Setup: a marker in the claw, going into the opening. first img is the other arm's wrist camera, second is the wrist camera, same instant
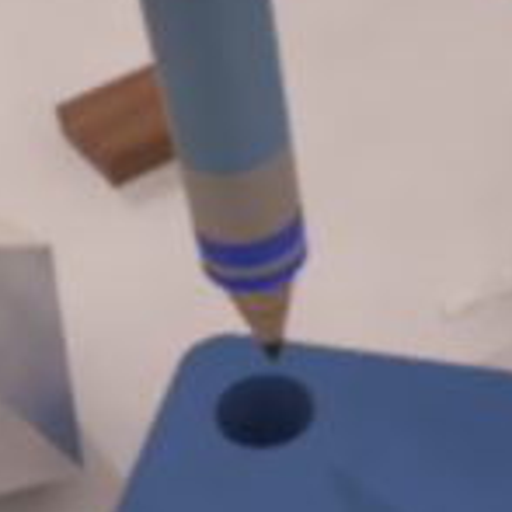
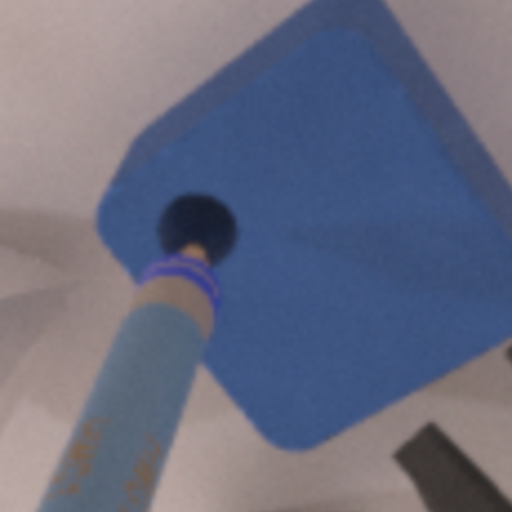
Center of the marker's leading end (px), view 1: (274, 356)
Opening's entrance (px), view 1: (264, 410)
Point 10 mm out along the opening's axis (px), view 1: (257, 359)
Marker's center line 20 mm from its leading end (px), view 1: (251, 239)
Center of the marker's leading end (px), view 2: (198, 247)
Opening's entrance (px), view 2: (196, 232)
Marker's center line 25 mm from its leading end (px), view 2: (171, 313)
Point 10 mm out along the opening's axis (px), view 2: (188, 253)
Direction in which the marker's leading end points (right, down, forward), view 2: [0.26, -0.59, 0.76]
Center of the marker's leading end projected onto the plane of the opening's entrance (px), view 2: (206, 224)
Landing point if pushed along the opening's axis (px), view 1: (280, 411)
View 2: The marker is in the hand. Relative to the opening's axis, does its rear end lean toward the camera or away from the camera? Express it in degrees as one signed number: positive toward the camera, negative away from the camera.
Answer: -3
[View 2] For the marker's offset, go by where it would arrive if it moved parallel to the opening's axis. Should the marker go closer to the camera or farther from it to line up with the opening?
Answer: Farther
